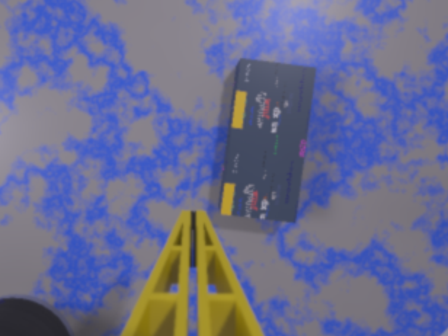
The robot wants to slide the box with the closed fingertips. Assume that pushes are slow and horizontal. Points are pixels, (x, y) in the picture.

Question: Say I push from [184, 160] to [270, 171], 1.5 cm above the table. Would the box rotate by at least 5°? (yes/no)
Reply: yes
